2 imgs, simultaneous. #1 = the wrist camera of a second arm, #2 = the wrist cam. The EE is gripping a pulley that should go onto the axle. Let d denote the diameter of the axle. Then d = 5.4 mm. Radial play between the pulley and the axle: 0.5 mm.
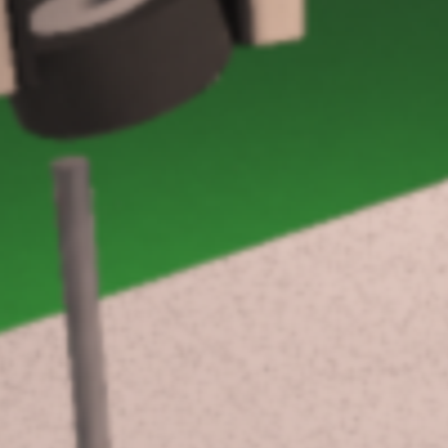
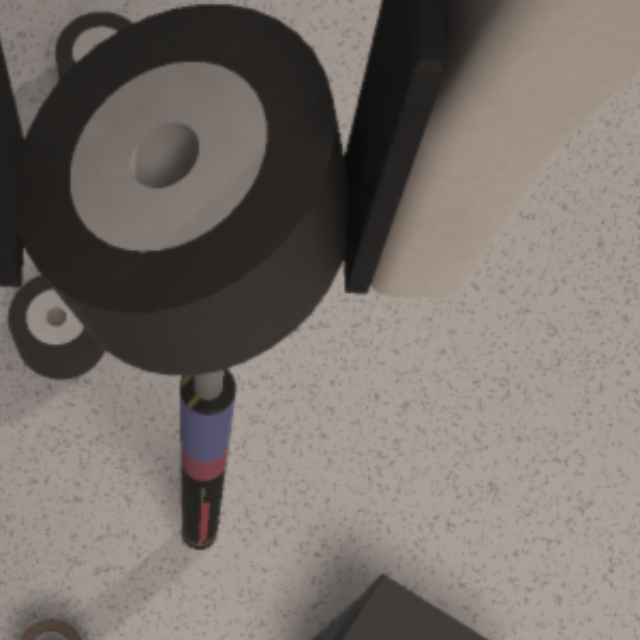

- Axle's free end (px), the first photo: [69, 162]
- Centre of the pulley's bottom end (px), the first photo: [126, 86]
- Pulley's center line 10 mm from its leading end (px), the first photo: [100, 17]
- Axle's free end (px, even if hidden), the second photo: [220, 166]
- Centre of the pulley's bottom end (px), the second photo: [205, 241]
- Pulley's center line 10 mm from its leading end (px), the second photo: [173, 174]
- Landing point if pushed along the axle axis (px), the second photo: [202, 317]
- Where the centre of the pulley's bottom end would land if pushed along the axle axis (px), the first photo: [134, 192]

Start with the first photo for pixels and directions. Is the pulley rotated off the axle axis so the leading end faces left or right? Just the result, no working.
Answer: Right

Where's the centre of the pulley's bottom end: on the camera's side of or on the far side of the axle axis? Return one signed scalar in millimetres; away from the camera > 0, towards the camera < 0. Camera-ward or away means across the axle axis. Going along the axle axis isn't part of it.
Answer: -17.9

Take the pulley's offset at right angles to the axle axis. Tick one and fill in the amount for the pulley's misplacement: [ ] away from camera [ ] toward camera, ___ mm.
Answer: Toward camera, 17.9 mm

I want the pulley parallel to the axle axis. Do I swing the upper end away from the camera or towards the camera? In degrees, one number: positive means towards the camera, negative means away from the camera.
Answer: -9

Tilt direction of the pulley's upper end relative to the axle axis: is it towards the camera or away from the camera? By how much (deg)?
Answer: 9 degrees towards

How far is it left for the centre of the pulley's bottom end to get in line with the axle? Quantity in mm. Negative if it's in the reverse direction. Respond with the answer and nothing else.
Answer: 8.5

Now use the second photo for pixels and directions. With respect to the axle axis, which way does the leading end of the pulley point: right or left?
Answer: Right

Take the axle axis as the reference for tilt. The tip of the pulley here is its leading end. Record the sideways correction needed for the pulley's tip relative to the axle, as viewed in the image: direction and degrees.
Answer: Left, 18°
